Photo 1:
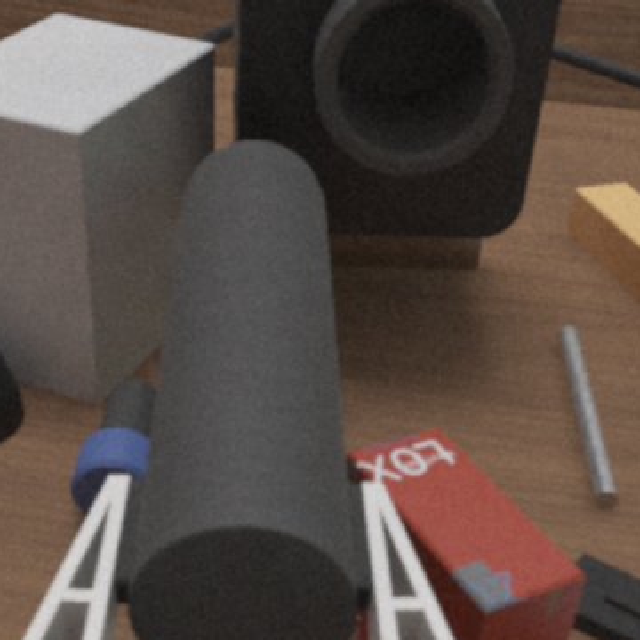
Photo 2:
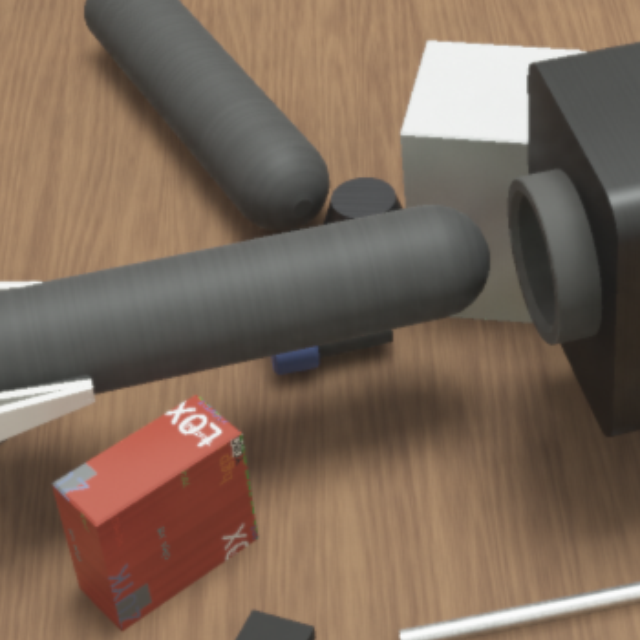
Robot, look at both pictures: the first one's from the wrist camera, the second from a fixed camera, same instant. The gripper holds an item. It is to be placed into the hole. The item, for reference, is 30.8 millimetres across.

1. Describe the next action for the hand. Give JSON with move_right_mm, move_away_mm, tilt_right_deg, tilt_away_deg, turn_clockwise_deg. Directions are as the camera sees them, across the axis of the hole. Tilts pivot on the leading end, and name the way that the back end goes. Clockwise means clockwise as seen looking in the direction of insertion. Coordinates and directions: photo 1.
{"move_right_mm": 36.9, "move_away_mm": -17.6, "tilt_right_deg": 0, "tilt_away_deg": 0, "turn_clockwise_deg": 0}
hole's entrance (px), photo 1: [414, 82]
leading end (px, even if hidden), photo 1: [254, 185]
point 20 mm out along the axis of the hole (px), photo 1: [423, 118]
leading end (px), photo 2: [487, 250]
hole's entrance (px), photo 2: [532, 261]
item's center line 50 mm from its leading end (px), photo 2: [304, 288]
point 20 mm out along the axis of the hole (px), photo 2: [454, 278]
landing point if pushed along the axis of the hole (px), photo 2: [495, 248]
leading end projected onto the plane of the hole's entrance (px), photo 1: [254, 180]
